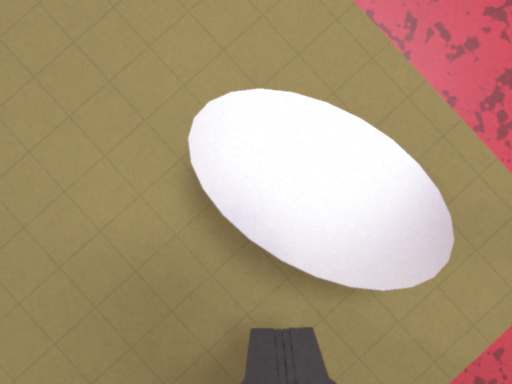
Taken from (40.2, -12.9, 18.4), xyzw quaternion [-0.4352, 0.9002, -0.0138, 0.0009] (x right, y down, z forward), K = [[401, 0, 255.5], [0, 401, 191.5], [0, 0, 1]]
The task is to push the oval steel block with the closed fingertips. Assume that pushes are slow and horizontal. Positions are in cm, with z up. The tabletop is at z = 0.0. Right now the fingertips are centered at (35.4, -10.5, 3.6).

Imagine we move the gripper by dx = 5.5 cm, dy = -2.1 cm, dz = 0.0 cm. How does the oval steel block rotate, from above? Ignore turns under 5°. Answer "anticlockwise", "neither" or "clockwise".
clockwise
